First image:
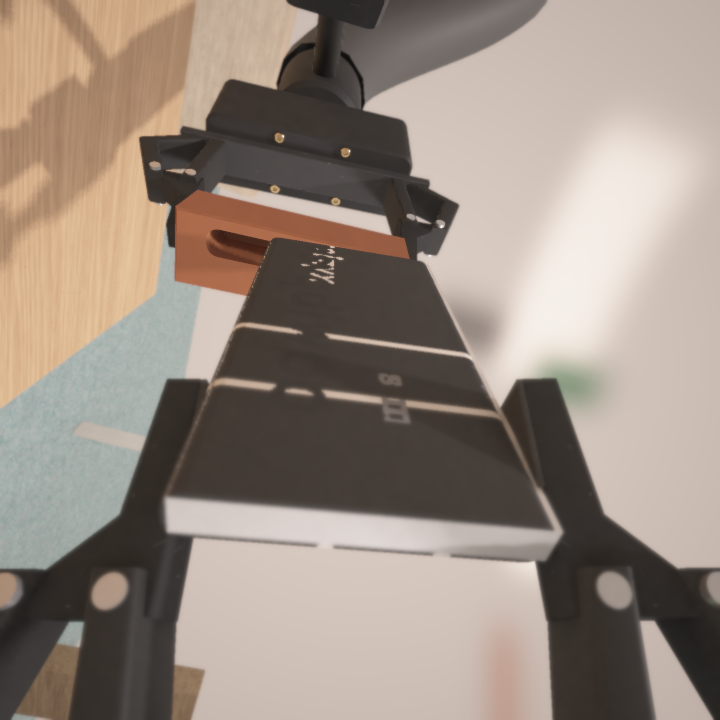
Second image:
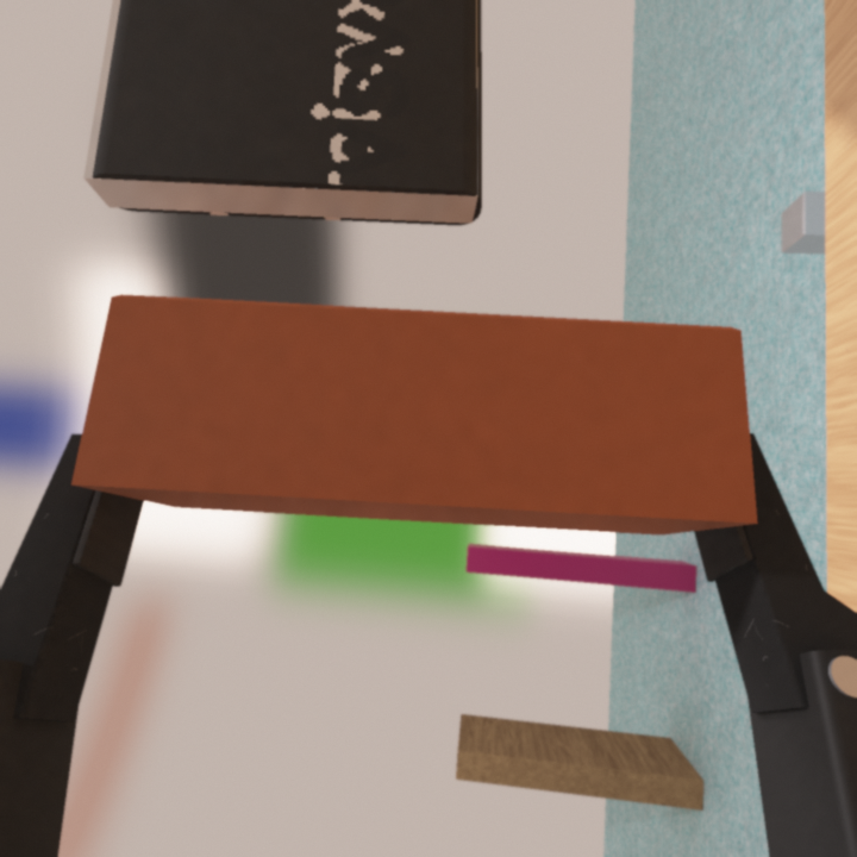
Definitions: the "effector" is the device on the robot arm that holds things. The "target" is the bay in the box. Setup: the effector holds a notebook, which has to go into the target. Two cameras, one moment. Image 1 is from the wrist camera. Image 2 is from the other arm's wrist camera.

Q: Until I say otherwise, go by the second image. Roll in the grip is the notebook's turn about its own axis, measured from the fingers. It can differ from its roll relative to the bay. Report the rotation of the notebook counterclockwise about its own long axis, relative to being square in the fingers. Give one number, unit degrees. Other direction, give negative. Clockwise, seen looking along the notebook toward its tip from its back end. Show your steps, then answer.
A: Across its tip, its midline runs from (98, 193) to (480, 210)
Square in the fingers, that would run from (81, 169) to (473, 229)
So it's rolled about 10° clockwise
So: -10
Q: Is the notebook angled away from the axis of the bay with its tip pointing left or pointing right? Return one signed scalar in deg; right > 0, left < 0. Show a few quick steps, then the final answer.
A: Tip at (292, 202)
30 mm back along its center line: (305, 34)
If it were straight, that would be at (313, 40)
The difference has a component of 8.6 px left
At about 6.42 px/mm, that's 8.6 / 6.42 = 1.3 mm
Its back end leans asin(1.3 / 30) = 2° that way, so its tip points right
So: +2
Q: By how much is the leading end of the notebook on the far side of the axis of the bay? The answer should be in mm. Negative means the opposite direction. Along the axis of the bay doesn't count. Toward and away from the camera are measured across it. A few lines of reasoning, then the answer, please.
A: The second image: tip at (292, 202), bay at (447, 337)
The first image: tip at (348, 261), bay at (283, 257)
Let g be the gap along the axis, d the offset away from the second image's camera, and s the offset to the right in the second image
s ≈ -25.5 mm
In the second image it looks 18.8 mm out along the axis: 0.92 g - 0.39 d - 0.06 s = 18.8
In the first image it looks -8.5 mm out along the axis: 0.37 g + 0.86 d + 0.34 s = -8.5
Solving: g = 15.9 mm, d = -6.7 mm
So: -6.7
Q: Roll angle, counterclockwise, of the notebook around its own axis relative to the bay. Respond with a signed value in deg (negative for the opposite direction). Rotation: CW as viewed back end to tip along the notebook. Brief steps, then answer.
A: Across its tip, its midline runs from (98, 193) to (480, 210)
Matched to the bay, that would run from (103, 199) to (481, 205)
So it's rolled about 3° counterclockwise
So: +3
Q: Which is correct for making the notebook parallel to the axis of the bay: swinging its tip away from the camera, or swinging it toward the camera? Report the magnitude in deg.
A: toward, 1°
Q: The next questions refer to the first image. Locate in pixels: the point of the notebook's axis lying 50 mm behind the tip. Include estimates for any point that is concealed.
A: (353, 324)
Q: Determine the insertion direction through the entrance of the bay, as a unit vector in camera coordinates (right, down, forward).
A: [0.00, -0.54, 0.84]
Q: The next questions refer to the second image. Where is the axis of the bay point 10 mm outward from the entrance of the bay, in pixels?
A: (450, 281)
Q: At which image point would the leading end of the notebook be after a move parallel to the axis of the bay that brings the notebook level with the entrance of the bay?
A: (279, 299)
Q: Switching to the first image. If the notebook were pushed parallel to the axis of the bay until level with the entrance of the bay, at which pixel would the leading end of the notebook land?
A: (349, 246)
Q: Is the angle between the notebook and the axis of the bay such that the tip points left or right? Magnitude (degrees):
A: left, 2°
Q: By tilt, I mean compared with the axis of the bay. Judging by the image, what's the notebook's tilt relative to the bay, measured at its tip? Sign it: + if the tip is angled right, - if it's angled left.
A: -2°
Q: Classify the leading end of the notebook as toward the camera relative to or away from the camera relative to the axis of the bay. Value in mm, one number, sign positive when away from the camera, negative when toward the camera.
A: -11.7
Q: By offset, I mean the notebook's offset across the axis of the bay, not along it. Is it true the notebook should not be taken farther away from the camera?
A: No
